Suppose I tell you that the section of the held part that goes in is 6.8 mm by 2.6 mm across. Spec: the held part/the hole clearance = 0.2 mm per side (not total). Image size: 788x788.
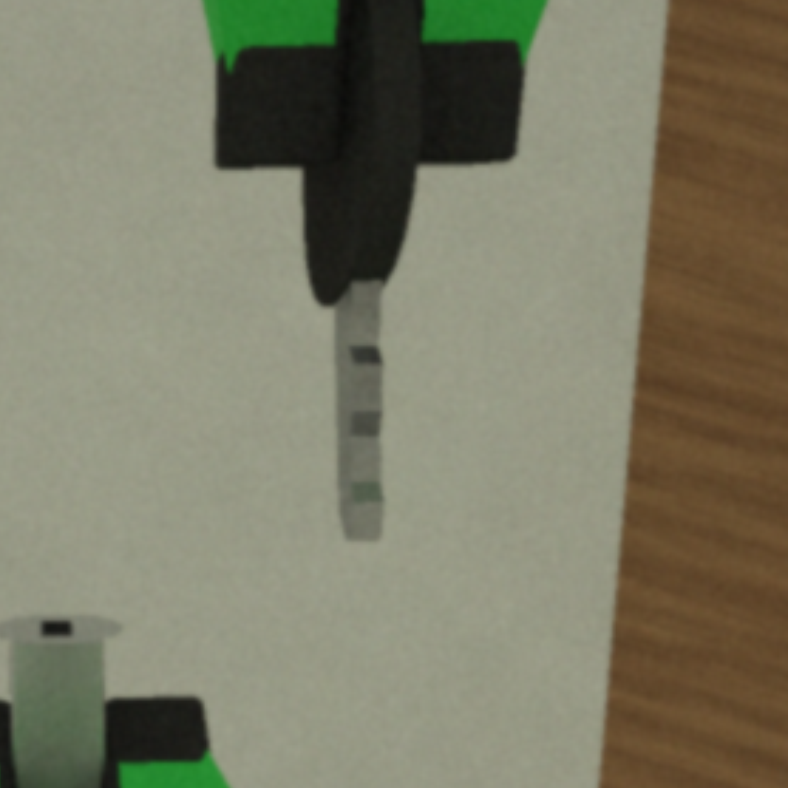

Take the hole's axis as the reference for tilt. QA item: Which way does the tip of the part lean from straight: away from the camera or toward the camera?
The tip leans 14° toward the camera.
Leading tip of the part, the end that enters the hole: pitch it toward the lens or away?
Away
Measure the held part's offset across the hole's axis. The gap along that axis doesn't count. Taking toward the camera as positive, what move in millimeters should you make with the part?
-3.7 mm
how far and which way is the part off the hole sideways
27.8 mm right
